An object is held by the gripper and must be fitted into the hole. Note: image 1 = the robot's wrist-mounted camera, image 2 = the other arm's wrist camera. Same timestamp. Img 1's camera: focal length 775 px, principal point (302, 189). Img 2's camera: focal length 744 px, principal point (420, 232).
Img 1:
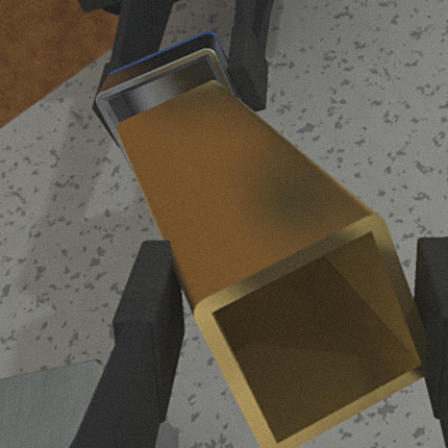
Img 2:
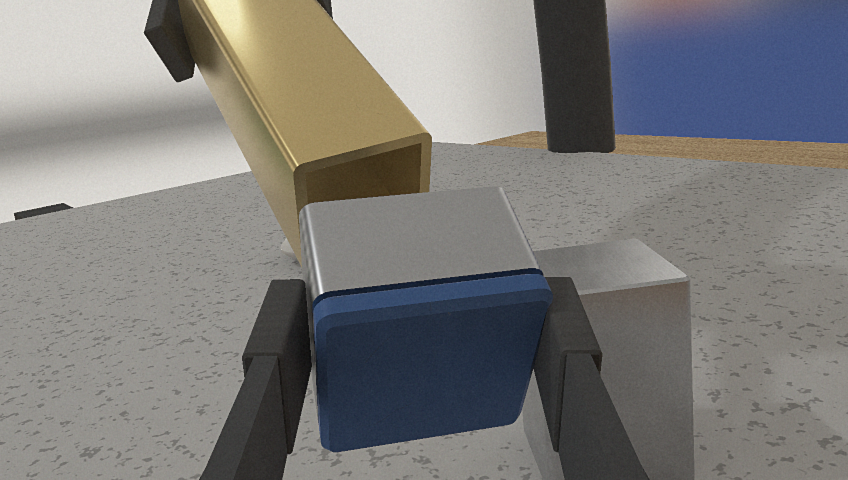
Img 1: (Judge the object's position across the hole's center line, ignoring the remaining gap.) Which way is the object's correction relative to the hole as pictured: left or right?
Left
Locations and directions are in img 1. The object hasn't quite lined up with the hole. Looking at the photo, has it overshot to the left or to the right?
It has overshot to the right.
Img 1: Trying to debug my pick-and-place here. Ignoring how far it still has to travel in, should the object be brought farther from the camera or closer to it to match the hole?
Farther
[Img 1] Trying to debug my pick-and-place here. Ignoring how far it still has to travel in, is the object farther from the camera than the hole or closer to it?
Closer
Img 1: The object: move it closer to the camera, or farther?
Farther
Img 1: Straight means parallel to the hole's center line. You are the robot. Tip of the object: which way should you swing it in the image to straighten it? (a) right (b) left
a
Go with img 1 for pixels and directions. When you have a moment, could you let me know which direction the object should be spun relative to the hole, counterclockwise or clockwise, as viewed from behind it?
Counterclockwise
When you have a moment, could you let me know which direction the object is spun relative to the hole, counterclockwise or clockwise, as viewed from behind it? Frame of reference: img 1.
Clockwise
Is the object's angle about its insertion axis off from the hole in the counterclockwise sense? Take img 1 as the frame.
No.
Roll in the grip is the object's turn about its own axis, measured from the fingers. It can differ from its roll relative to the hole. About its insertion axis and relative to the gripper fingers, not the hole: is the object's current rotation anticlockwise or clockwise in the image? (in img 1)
anticlockwise
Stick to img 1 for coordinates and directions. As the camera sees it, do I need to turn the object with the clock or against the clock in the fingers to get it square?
with
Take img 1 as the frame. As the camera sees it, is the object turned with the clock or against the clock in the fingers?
against
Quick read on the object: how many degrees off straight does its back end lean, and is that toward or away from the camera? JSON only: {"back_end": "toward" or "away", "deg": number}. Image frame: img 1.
{"back_end": "toward", "deg": 6}
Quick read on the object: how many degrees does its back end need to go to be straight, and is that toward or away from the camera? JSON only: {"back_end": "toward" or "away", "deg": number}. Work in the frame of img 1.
{"back_end": "away", "deg": 6}
